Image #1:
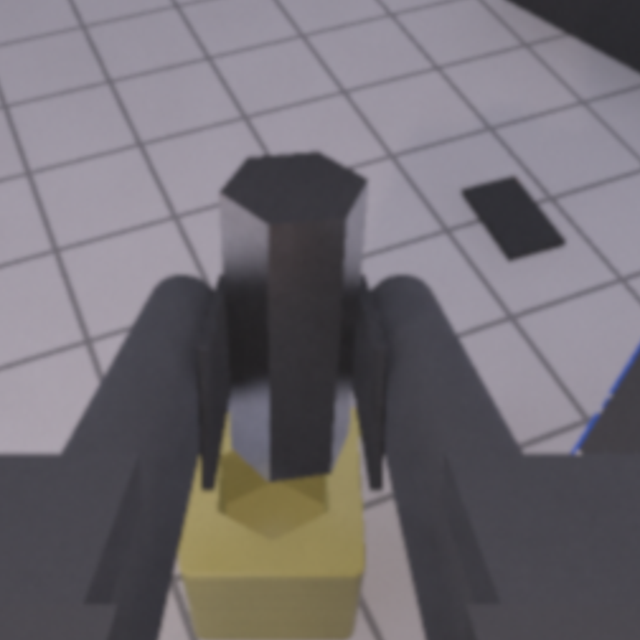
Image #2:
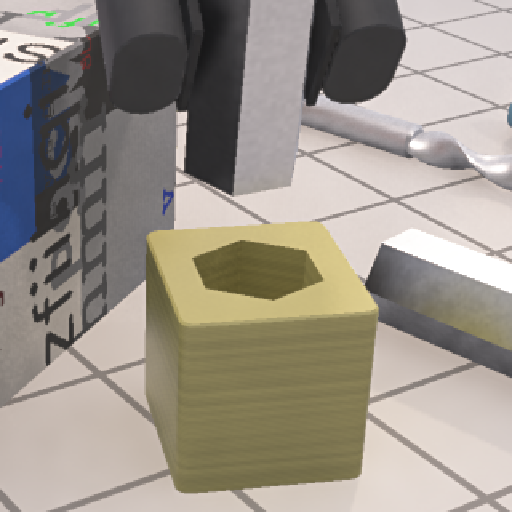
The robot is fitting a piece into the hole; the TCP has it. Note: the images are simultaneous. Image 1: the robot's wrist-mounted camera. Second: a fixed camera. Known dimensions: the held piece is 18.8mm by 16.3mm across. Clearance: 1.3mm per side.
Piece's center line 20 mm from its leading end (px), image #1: (292, 342)
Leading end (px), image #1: (290, 439)

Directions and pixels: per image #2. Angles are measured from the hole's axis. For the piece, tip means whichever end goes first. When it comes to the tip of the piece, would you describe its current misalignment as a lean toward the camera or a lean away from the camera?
Away

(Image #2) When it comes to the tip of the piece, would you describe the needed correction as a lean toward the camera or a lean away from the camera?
Toward
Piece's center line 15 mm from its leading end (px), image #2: (249, 75)

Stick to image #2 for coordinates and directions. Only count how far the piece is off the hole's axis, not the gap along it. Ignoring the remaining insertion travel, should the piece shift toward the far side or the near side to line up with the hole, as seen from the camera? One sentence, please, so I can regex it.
It should shift toward the near side.

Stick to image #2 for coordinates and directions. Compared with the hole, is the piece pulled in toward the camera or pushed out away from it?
Pushed out
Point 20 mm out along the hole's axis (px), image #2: (263, 150)
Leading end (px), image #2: (240, 162)
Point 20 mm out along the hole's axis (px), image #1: (271, 419)
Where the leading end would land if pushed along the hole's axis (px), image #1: (290, 493)
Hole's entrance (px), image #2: (257, 268)

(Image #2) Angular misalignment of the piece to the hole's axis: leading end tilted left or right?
Left
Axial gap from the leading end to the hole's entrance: 0.0174 m
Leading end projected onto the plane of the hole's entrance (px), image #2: (236, 264)
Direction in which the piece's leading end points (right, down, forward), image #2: [-0.03, 0.74, 0.67]

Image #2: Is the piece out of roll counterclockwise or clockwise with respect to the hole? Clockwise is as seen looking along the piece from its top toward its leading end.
Clockwise

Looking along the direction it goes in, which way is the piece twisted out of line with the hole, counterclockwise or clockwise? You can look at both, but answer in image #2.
It's twisted 19° clockwise out of line.
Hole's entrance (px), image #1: (273, 483)

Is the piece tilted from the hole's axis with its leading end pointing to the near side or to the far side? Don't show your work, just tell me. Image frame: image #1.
Near side

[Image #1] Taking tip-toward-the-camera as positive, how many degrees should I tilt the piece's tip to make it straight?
-11 degrees
